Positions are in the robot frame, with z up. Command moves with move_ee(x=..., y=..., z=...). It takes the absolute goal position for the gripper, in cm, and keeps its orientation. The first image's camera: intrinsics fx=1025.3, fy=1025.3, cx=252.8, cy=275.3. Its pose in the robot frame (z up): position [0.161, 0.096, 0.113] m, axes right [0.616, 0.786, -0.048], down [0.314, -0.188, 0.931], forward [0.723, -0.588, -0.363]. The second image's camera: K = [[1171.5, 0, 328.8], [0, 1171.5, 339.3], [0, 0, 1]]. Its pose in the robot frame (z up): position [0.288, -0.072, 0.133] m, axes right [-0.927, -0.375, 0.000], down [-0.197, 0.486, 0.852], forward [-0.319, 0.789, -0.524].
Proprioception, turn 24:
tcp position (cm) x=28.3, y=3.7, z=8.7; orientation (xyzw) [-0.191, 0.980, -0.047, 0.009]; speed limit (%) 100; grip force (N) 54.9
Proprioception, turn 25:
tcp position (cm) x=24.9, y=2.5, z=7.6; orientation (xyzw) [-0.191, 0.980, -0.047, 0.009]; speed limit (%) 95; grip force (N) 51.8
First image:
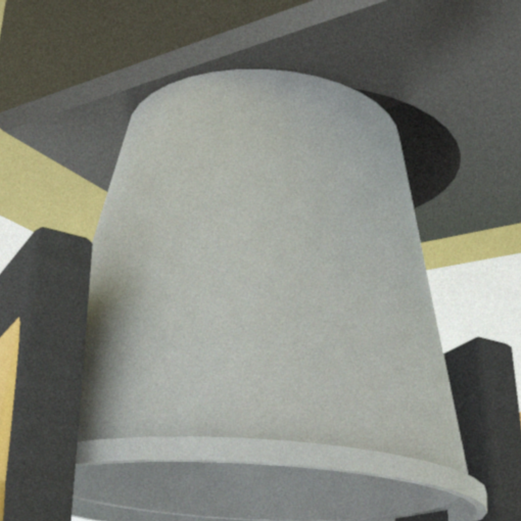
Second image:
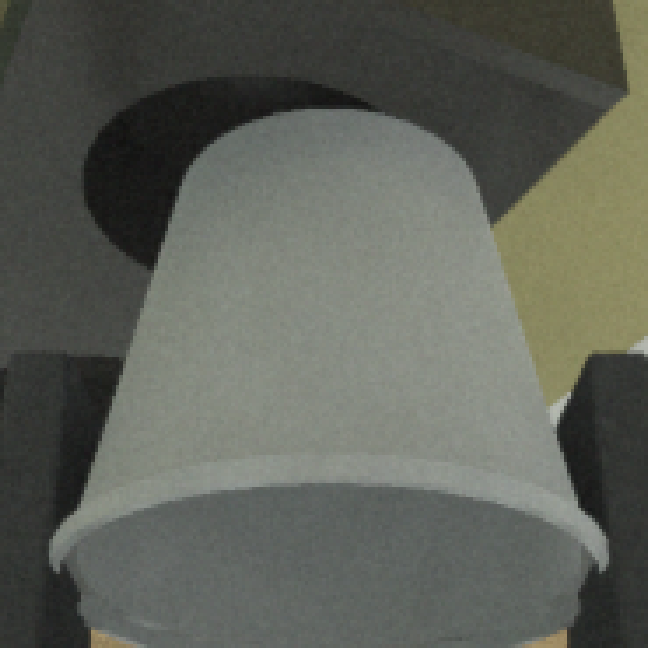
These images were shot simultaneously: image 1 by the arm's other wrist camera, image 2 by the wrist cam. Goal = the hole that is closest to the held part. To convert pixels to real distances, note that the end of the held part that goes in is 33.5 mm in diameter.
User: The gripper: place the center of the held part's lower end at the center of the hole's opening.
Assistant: move_ee(x=25.7, y=2.6, z=7.6)

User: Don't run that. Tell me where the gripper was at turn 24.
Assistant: x=28.3, y=3.7, z=8.7
